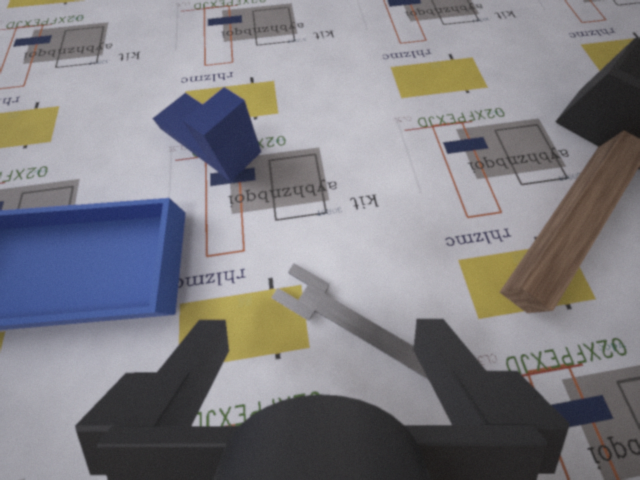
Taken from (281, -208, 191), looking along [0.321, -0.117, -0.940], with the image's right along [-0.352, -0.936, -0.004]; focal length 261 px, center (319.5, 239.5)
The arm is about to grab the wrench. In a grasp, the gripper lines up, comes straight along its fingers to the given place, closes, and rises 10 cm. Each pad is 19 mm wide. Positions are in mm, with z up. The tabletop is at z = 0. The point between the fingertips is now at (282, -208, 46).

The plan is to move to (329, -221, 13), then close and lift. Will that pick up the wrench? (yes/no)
no
